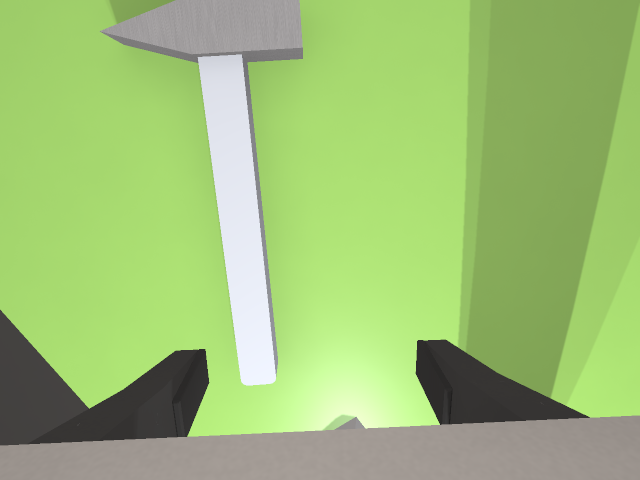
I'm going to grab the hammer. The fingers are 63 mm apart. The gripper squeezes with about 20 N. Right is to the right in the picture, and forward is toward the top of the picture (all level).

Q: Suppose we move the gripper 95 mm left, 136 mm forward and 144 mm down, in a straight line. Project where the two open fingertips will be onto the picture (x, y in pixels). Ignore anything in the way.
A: (88, 15) and (198, 13)

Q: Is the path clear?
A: No

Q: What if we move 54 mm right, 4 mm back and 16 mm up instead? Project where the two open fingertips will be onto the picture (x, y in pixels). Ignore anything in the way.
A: (398, 406) and (628, 396)

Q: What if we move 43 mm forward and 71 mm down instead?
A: (240, 191) and (377, 187)
